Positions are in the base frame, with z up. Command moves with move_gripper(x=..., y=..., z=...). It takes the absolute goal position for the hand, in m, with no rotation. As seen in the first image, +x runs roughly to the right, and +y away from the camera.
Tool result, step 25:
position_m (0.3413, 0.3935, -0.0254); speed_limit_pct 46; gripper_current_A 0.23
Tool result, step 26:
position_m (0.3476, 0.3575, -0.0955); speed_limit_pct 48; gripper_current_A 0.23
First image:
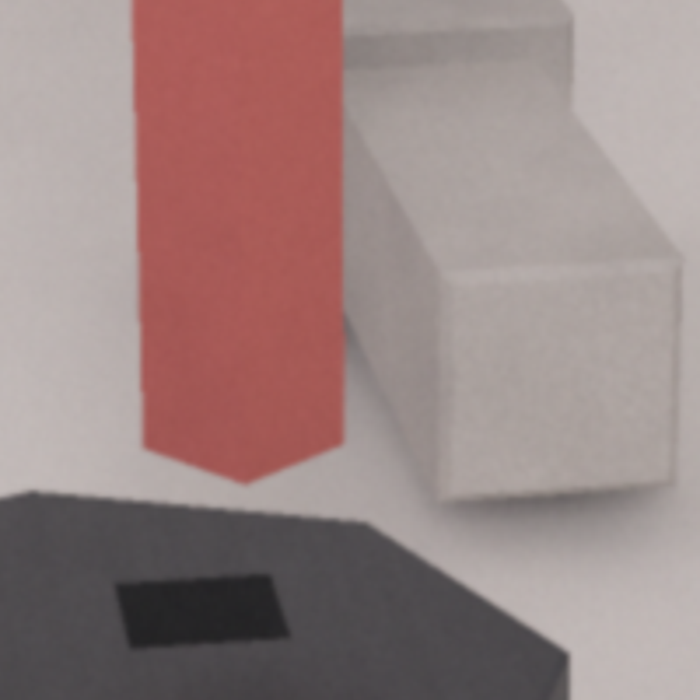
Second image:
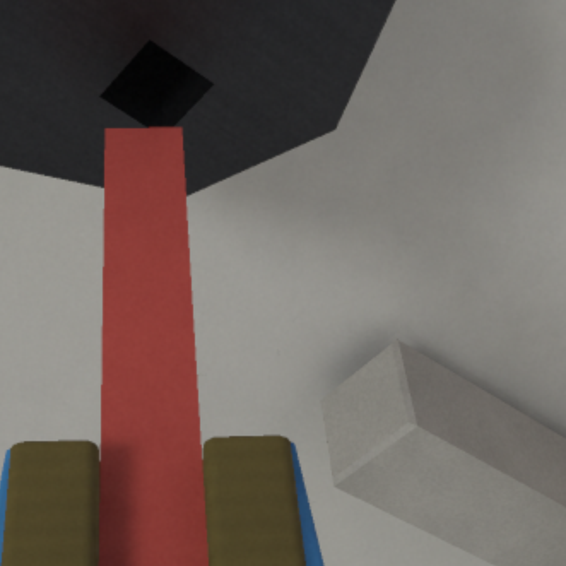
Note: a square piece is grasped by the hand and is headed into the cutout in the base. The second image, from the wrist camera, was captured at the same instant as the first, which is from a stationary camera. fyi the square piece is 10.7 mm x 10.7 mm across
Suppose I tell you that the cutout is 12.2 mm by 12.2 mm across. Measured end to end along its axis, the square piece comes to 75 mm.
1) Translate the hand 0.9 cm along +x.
move_gripper(x=0.3566, y=0.3575, z=-0.0955)
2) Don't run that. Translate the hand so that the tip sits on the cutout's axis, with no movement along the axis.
move_gripper(x=0.3443, y=0.3569, z=-0.0955)
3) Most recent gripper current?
0.23 A
